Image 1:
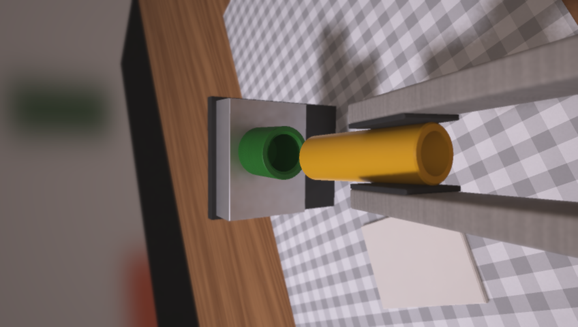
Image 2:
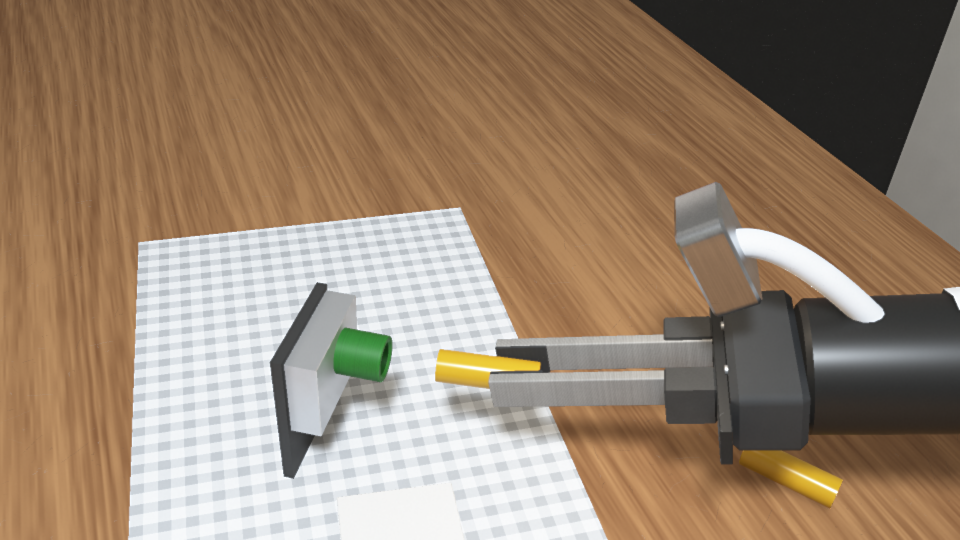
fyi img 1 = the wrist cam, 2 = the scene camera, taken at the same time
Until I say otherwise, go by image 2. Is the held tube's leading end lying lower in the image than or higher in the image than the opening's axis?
higher
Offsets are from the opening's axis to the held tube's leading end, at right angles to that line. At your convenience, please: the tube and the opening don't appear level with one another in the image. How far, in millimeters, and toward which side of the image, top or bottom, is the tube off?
Toward the top, 2.0 mm
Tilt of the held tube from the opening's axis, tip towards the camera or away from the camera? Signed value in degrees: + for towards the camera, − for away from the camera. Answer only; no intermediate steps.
2.5
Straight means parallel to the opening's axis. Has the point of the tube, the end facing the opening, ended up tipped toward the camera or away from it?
Toward the camera
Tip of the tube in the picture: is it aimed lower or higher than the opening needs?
lower
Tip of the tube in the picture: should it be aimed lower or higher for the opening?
higher
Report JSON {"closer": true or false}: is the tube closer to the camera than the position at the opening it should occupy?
{"closer": true}
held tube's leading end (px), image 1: [317, 157]
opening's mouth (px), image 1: [285, 153]
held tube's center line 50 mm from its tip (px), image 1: [416, 154]
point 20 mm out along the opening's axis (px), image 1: [309, 154]
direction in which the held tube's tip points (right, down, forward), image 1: [-0.54, 0.01, 0.84]
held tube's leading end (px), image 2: [438, 365]
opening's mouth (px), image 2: [386, 359]
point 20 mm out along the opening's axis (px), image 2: [420, 365]
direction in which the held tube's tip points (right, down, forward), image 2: [-0.99, -0.12, 0.09]
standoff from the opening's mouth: 3.05 cm
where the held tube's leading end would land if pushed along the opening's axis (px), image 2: [385, 355]
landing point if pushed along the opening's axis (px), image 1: [279, 154]
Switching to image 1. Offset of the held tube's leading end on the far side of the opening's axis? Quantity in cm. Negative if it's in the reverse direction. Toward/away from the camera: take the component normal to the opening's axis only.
-0.36
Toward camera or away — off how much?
3.6 mm toward the camera.
